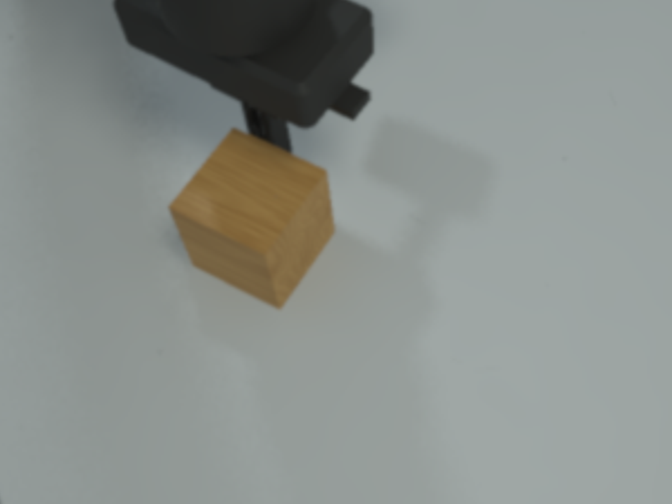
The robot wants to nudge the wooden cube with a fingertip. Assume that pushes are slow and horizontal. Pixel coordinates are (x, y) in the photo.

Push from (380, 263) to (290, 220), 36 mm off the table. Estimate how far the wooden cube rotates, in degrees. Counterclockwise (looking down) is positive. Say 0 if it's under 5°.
0
